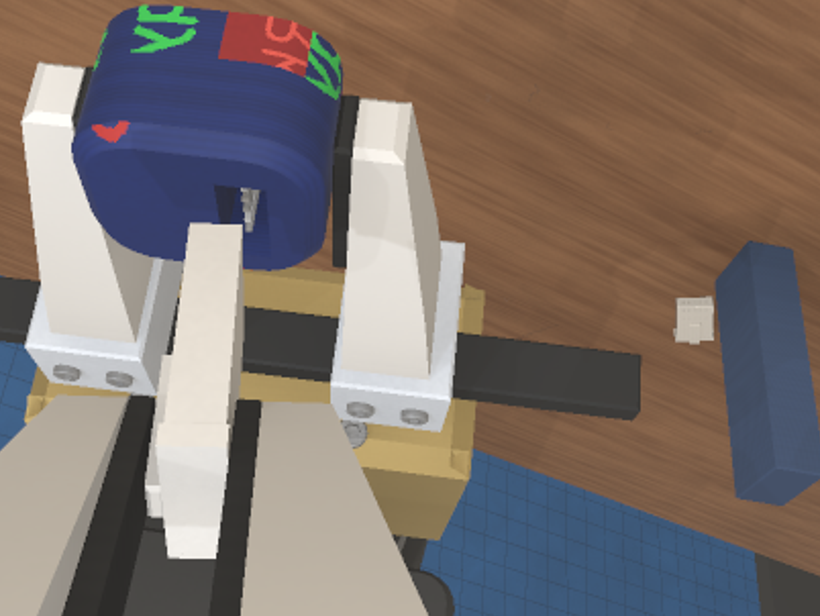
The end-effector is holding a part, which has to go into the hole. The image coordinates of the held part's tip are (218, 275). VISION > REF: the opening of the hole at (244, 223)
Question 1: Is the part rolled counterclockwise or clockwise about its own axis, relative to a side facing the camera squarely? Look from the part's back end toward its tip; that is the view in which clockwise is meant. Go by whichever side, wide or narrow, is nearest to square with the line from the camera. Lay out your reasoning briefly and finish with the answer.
Across its tip, its midline runs from (193, 275) to (243, 276)
Square to the camera, that would run from (193, 273) to (243, 278)
So it's rolled about 6° counterclockwise
So: counterclockwise
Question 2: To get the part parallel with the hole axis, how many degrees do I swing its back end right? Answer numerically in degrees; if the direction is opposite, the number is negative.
-4
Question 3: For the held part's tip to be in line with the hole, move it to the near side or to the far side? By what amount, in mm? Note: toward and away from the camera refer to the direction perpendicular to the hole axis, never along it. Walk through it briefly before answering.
Tip at (218, 275), hole at (244, 223)
Gap along the axis ≈ 11.0 mm
Pushed straight in, it lands at (239, 173)
Its miss has a component of 47.5 px to the near side
Scale that way ≈ 5.14 px/mm
Offset = 47.5 / 5.14 = 9.2 mm
So: far side, 9.2 mm
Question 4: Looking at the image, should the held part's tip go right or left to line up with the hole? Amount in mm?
right, 1.4 mm
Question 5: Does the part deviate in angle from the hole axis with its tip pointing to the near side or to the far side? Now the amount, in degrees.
far side, 19 degrees
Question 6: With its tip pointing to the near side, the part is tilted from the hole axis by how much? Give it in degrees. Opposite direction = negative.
-19
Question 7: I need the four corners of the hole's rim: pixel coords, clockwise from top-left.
(213, 184), (266, 190), (271, 257), (224, 252)
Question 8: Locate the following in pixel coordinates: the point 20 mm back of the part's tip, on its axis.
(200, 456)
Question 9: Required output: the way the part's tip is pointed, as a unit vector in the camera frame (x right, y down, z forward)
[0.00, -0.69, 0.72]
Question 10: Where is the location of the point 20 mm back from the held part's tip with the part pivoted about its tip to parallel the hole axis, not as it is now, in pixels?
(175, 491)
